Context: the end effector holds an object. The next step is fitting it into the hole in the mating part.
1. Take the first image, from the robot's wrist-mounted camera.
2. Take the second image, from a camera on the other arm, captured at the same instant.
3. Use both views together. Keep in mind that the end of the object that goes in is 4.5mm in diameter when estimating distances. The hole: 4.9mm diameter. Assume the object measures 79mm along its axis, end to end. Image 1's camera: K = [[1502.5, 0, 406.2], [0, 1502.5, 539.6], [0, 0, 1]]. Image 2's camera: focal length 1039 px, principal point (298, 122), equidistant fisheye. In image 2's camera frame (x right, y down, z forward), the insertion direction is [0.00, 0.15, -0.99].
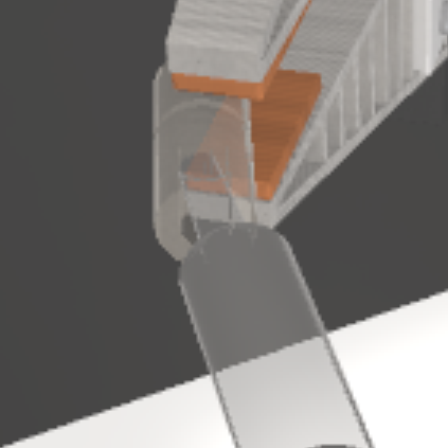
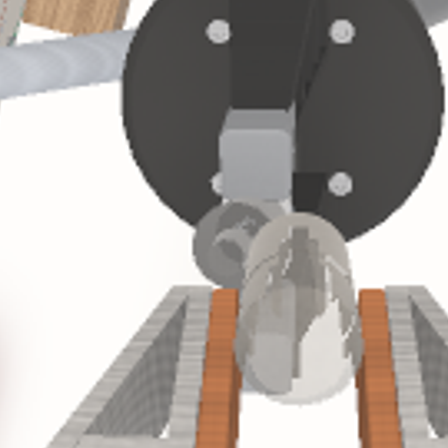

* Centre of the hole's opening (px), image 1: (206, 226)
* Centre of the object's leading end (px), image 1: (198, 170)
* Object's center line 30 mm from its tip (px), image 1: (282, 391)
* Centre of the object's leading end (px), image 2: (225, 257)
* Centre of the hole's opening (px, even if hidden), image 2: (298, 261)
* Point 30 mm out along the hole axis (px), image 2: (298, 193)
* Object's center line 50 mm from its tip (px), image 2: (252, 228)
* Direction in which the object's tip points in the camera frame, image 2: [-0.01, -0.04, -1.00]
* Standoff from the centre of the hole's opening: 0.10 cm
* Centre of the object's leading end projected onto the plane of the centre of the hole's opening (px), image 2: (224, 260)
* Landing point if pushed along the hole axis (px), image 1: (198, 163)
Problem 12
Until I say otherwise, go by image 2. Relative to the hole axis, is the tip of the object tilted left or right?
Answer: Left
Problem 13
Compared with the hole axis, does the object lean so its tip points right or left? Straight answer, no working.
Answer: Left
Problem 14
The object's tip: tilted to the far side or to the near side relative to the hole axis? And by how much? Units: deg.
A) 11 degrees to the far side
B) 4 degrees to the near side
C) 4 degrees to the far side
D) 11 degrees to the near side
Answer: D
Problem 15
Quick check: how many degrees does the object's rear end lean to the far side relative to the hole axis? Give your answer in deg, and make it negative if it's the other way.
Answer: 11
